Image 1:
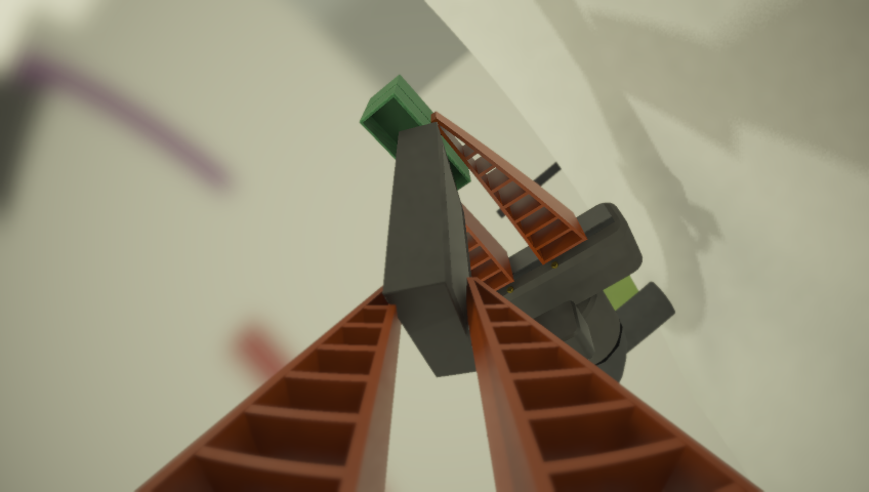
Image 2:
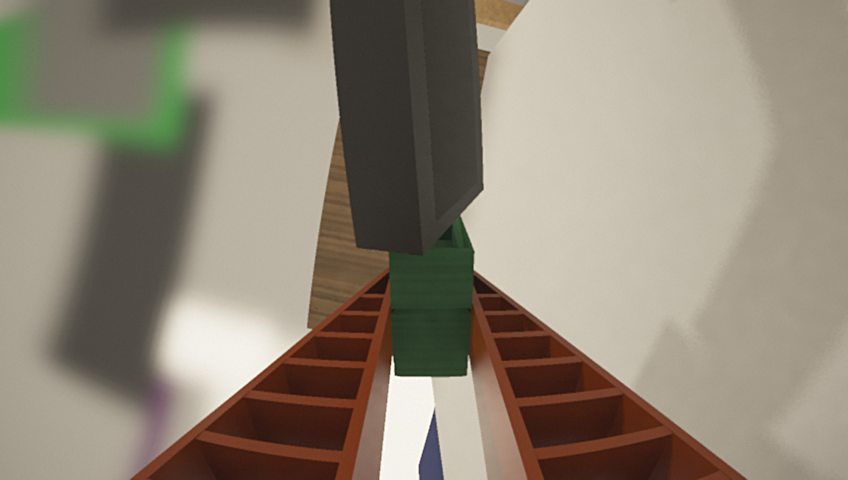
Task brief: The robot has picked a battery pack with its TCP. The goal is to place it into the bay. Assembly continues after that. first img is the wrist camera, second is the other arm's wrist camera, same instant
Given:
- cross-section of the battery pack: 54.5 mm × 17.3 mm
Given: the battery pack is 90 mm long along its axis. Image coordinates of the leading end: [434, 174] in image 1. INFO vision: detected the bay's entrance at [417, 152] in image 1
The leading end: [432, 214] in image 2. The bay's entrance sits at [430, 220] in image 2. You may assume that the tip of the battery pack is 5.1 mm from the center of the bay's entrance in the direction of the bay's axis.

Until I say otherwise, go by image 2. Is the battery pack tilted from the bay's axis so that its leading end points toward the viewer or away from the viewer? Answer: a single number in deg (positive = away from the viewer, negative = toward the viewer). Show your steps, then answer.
Leading end at [432, 214]
50 mm back along its center line: [419, 37]
If it were straight, that would be at [432, 39]
The difference has a component of 3.8 px toward the viewer
At about 0.83 px/mm, that's 3.8 / 0.83 = 4.6 mm
Its tail end leans asin(4.6 / 50) = 5° that way, so its leading end points away from the viewer
Answer: 5
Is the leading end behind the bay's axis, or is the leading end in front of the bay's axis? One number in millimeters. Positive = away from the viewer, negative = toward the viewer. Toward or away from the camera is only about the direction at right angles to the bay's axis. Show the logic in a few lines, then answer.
Image 2: leading end at [432, 214], bay at [430, 220]
Image 1: leading end at [434, 174], bay at [417, 152]
Let g be the gap along the axis, d the offset away from image 2's camera, and s the offset to the right in image 2
s ≈ 0.6 mm
In image 2 it looks 1.8 mm out along the axis: 0.97 g + 0.25 d = 1.8
In image 1 it looks 10.2 mm out along the axis: 0.42 g - 0.68 d - 0.6 s = 10.2
Solving: g = 5.1 mm, d = -12.4 mm
Answer: -12.4
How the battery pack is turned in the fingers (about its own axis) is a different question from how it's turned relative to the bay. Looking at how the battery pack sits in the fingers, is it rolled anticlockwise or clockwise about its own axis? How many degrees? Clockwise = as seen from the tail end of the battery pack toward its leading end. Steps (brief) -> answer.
Across its leading end, its midline runs from [405, 212] to [460, 216]
Square in the fingers, that would run from [409, 209] to [456, 218]
So it's rolled about 16° anticlockwise
Answer: anticlockwise, 16°
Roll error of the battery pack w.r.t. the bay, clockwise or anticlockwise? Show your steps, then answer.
Across its leading end, its midline runs from [405, 212] to [460, 216]
Matched to the bay, that would run from [402, 215] to [461, 212]
So it's rolled about 23° clockwise
Answer: clockwise
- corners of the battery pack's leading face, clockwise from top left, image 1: [398, 131], [436, 121], [464, 212], [432, 219]
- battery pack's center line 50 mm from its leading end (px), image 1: [436, 249]
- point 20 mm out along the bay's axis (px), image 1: [416, 171]
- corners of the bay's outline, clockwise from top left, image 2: [404, 202], [452, 202], [469, 248], [393, 248]
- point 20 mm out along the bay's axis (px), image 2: [430, 158]
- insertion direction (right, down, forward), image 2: [0.00, 0.95, 0.30]
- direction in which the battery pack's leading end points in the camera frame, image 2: [0.07, 0.92, 0.39]
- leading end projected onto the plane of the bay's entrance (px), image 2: [431, 230]
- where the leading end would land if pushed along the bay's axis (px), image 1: [434, 169]
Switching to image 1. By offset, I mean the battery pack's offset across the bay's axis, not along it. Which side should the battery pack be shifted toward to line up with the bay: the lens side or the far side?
the lens side
